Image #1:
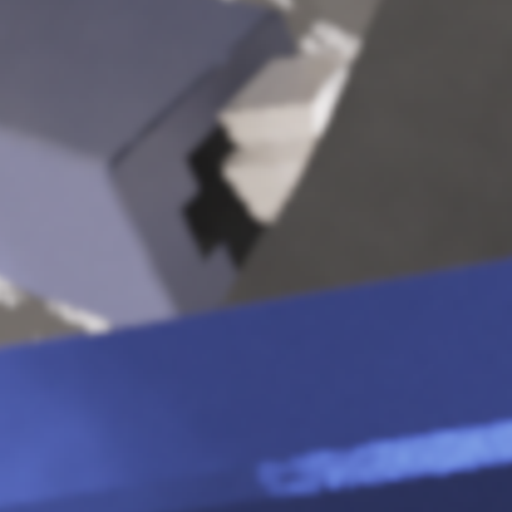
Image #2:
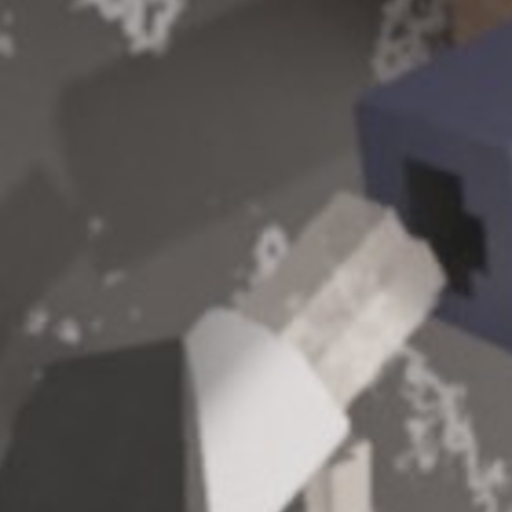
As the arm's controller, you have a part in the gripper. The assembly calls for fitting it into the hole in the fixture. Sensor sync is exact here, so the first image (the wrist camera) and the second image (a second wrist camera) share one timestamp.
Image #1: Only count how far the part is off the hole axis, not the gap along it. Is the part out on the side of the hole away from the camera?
Yes
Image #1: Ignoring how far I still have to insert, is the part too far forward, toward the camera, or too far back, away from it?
It's too far back.
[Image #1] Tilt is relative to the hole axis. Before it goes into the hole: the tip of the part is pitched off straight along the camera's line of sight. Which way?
Away from the lens
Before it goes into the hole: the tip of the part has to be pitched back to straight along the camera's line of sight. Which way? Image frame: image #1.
Toward the lens
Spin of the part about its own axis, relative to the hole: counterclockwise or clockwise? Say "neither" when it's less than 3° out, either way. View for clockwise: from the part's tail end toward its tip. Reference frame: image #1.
neither
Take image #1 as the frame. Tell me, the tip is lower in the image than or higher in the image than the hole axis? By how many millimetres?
higher, 3.9 mm
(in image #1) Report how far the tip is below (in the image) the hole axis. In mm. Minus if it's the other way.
-3.9
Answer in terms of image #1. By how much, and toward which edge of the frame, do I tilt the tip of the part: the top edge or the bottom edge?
11.4° toward the top edge
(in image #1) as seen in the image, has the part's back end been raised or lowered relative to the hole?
it's been raised.
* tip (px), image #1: x=287, y=147
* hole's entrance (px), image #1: x=241, y=186
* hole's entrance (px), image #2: x=438, y=229
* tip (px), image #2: x=392, y=243
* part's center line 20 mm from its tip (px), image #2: x=245, y=409
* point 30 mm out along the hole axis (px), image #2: x=157, y=387
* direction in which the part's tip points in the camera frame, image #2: [0.66, -0.74, 0.13]
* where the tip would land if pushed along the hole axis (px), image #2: x=411, y=232
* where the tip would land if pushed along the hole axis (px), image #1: x=265, y=140
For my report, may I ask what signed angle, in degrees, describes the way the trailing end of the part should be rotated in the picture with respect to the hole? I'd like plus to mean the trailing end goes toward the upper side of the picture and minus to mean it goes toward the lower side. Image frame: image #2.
+18.4°
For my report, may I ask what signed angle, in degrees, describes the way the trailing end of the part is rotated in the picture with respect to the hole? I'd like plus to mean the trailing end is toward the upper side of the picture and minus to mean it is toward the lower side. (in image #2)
-18.4°
